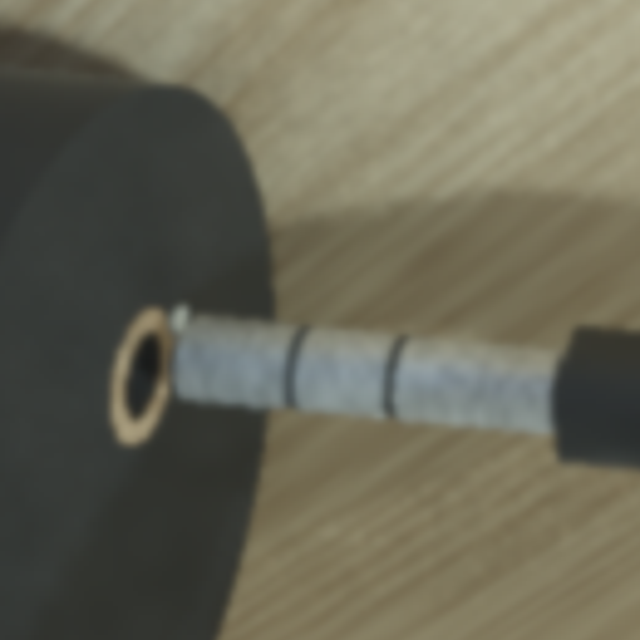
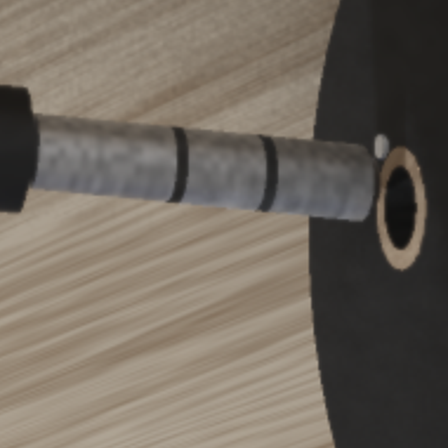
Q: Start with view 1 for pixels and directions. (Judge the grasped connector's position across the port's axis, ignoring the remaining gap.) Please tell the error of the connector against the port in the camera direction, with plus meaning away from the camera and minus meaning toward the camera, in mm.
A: +1.5 mm

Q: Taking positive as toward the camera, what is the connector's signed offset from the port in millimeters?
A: -1.5 mm

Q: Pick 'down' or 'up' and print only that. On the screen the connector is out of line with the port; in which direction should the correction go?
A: down

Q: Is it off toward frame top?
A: Yes

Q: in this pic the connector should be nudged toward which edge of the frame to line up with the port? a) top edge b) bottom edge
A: b
